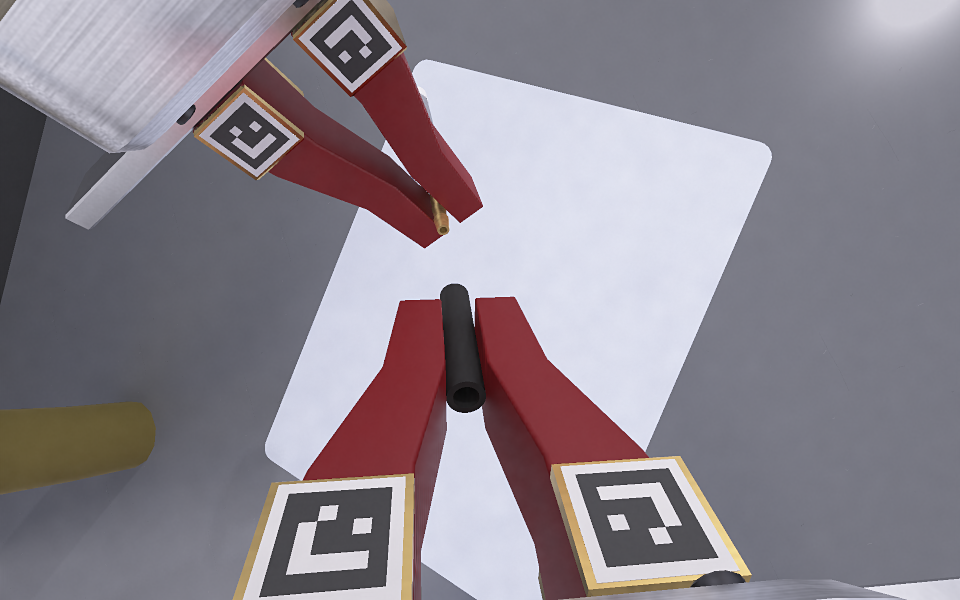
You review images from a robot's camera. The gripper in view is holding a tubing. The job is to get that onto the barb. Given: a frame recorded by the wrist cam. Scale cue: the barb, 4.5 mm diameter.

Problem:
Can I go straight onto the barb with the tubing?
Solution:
Not yet. Swing the tubing's tail end 2 deg right and 15 deg away from the camera, pivoting on its leading end. Move the tubing 0.7 mm right and 1.9 mm toward the camera. Then slide it straight on.
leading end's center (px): [454, 295]
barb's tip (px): [443, 230]
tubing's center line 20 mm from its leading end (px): [459, 338]
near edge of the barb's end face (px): [442, 225]
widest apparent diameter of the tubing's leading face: 29 px
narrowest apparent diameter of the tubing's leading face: 25 px
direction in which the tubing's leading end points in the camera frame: [-0.10, -0.47, 0.88]
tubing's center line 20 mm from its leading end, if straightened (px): [466, 355]
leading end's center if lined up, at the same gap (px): [455, 289]
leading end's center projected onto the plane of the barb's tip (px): [442, 235]
